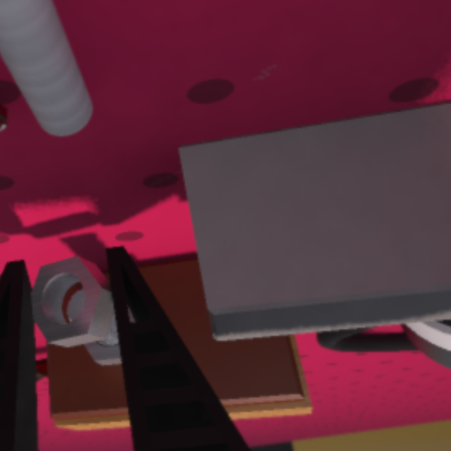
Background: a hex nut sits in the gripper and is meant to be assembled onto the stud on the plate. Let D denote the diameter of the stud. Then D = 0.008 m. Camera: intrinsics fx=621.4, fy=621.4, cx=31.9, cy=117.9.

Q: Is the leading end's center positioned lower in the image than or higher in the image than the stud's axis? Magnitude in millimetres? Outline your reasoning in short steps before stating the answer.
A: Leading end at [82, 305], stud at [87, 308]
Gap along the axis ≈ 3.1 mm
Pushed straight on, it lands at [87, 308]
Its miss has a component of 0.0 px toward the bottom of the picture
Scale that way ≈ 5.72 px/mm
Offset = 0.0 / 5.72 = 0.0 mm
Final answer: 0.0 mm

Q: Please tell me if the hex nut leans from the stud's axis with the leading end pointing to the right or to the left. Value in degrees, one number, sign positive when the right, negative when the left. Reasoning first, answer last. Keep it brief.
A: Leading end at [82, 305]
10 mm back along its center line: [52, 295]
If it were straight, that would be at [64, 292]
The difference has a component of 12.3 px to the left
At about 5.87 px/mm, that's 12.3 / 5.87 = 2.1 mm
Its rear end leans asin(2.1 / 10) = 12° that way, so its leading end points to the right
Final answer: 12
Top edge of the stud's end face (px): [86, 287]
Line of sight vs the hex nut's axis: 30°
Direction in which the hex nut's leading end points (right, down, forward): [0.54, 0.39, 0.75]
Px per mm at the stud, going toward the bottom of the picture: 5.7
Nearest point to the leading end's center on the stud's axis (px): [82, 305]
